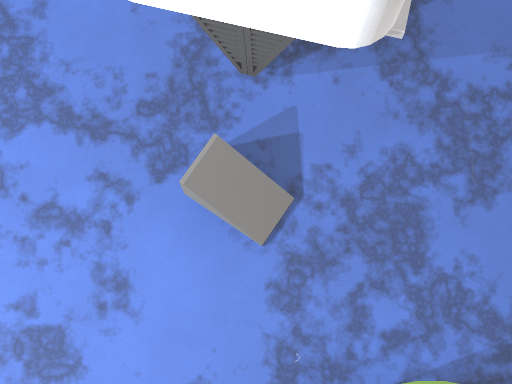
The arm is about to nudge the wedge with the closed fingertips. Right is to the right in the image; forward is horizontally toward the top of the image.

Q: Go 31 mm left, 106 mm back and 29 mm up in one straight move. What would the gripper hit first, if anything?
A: The wedge
